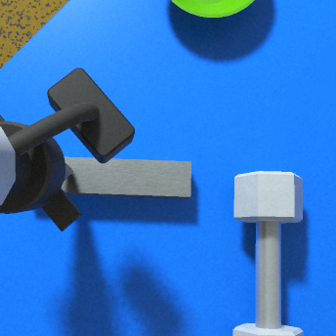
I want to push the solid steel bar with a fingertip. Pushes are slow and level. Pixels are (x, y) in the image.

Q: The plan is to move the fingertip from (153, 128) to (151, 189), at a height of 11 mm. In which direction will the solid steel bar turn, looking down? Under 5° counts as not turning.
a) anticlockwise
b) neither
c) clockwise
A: c

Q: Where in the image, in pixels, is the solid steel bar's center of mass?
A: (109, 177)
